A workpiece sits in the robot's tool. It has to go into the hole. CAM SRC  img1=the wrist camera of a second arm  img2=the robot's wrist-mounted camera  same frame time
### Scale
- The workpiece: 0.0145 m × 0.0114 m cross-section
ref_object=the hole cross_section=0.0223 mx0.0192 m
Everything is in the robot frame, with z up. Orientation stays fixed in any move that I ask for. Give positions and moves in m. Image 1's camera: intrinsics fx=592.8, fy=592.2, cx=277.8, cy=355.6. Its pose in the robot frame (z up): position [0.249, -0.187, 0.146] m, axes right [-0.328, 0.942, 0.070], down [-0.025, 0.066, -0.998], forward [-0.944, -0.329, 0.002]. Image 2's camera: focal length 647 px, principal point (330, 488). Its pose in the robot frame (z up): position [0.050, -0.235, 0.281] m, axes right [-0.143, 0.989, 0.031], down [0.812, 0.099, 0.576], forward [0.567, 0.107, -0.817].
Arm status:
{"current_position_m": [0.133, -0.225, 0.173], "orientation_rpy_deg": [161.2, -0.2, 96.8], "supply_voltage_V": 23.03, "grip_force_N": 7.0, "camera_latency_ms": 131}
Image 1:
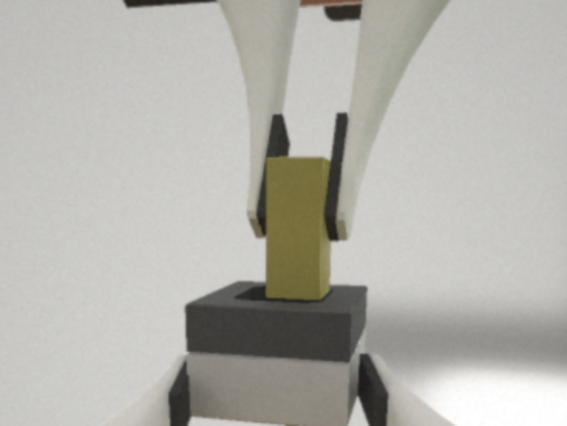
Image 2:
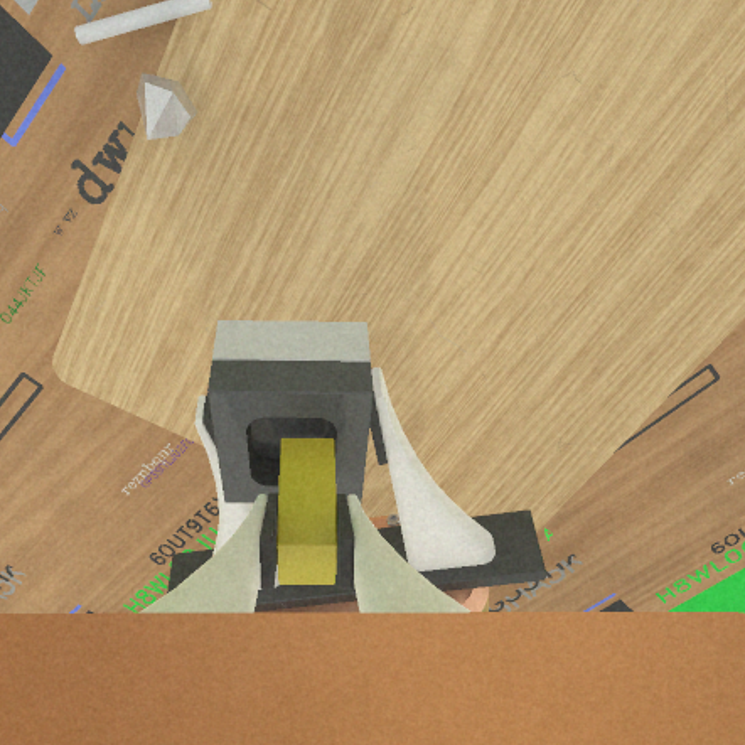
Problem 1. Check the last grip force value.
7.0 N
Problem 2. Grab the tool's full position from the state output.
[0.133, -0.225, 0.173]
